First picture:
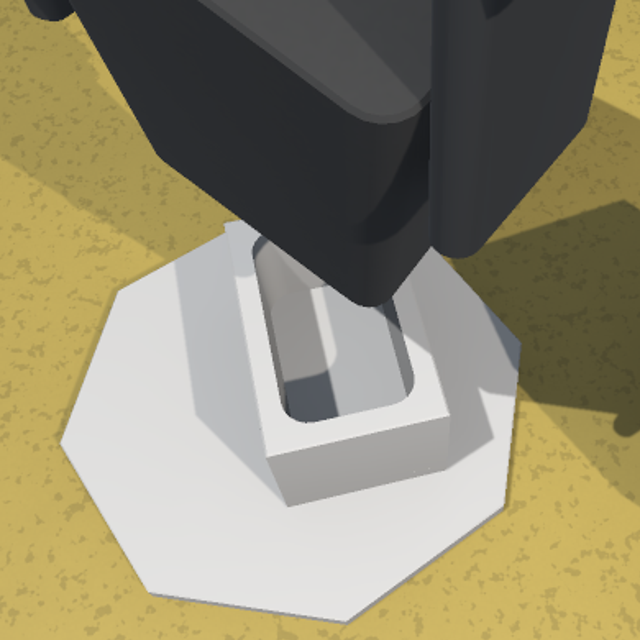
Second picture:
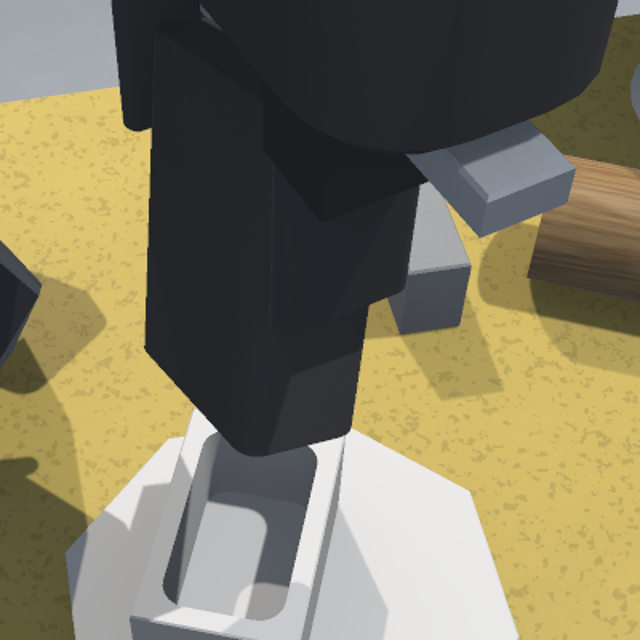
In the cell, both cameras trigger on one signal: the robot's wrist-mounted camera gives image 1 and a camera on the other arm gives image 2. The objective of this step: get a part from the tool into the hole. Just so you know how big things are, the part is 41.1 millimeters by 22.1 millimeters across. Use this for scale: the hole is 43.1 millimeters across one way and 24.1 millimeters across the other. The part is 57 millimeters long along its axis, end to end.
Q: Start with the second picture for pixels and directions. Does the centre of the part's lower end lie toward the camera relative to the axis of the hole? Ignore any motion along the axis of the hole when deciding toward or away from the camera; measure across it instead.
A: no
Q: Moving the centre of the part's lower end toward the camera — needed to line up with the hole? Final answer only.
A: yes
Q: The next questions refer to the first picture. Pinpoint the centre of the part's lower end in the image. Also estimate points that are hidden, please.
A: (305, 173)
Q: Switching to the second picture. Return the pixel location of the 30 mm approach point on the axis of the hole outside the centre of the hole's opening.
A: (242, 428)
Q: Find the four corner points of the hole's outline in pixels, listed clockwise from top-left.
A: (208, 426), (321, 446), (280, 625), (156, 601)
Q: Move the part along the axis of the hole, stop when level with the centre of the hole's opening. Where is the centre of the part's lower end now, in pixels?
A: (244, 512)
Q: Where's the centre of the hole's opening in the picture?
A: (242, 520)
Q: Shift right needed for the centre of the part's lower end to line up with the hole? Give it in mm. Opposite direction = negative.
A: 0
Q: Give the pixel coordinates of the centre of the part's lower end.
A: (243, 387)
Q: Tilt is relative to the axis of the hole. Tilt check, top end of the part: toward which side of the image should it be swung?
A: Left
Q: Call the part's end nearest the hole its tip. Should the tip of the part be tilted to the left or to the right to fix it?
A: The tip should be tilted to the right.
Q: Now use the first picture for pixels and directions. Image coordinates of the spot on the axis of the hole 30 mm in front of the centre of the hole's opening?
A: (310, 206)
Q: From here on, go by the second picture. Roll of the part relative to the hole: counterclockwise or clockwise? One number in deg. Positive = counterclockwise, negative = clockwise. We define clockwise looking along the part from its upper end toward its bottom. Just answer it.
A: +40
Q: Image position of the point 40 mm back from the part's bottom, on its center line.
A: (262, 167)
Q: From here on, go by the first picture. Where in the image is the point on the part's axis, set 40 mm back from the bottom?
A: (280, 5)
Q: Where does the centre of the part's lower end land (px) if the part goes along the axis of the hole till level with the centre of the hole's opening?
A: (332, 320)
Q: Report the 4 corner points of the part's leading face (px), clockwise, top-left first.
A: (239, 35), (462, 201), (374, 315), (144, 144)
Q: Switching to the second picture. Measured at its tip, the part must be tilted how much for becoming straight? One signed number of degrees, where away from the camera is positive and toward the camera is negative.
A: +19°
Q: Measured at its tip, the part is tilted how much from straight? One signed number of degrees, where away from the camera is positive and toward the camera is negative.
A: -19°
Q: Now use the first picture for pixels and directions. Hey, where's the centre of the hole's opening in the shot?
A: (330, 312)
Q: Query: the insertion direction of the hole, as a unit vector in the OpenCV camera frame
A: [-0.01, 0.45, 0.89]
